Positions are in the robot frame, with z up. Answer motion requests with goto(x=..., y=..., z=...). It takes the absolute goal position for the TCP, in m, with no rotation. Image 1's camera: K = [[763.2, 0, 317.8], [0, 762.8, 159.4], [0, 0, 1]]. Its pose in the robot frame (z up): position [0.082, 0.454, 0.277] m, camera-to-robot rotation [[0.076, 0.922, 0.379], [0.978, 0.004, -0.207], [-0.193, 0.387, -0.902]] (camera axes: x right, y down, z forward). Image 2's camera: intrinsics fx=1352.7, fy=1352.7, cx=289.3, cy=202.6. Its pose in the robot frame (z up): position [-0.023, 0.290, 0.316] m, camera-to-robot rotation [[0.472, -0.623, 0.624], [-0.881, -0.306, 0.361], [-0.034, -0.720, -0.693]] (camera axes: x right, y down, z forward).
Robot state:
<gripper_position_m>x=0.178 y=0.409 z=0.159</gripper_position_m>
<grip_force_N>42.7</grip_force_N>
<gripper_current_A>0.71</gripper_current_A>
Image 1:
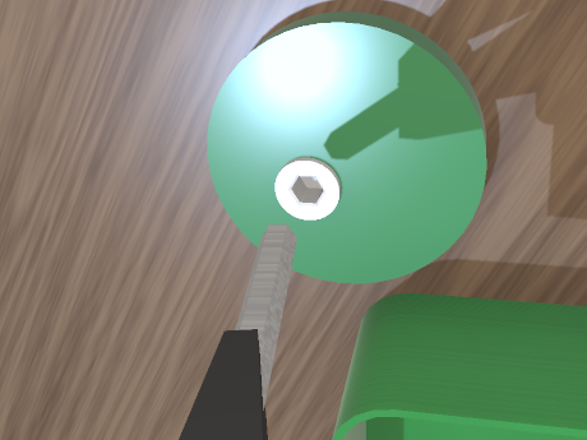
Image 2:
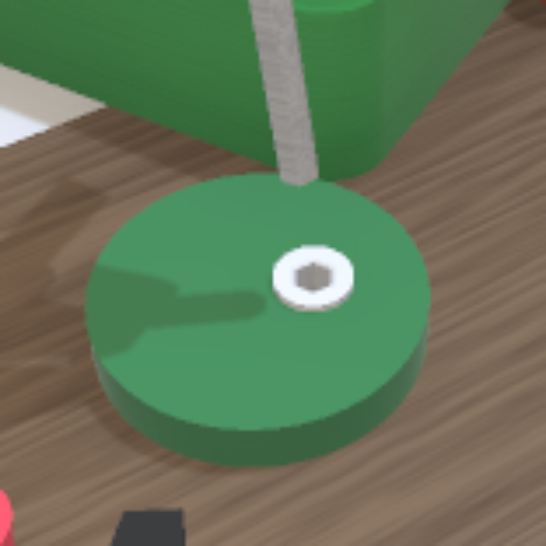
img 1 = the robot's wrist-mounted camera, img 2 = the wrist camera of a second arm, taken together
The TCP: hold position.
goto(x=0.178, y=0.409, z=0.159)
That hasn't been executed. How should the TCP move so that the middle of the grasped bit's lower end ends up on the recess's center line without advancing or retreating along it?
goto(x=0.182, y=0.408, z=0.159)
